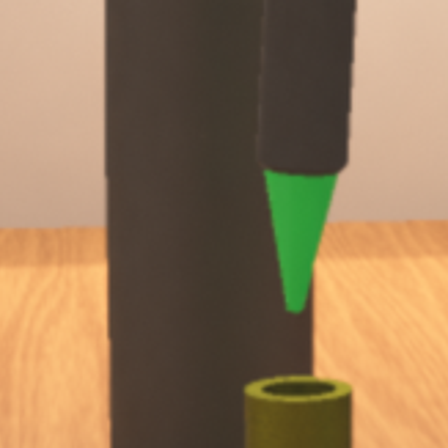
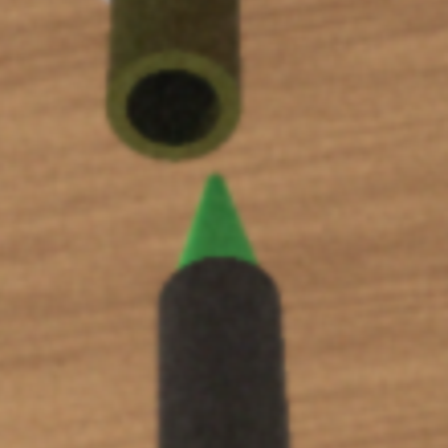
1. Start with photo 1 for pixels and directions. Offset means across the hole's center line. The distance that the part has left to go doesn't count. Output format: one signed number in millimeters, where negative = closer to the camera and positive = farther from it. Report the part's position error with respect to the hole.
-4.0
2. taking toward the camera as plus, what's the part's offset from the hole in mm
+4.0 mm
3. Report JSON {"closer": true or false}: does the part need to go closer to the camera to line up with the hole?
{"closer": false}
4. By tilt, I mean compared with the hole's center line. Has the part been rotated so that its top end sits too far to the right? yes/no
yes
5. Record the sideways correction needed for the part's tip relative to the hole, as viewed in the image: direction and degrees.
Right, 3°
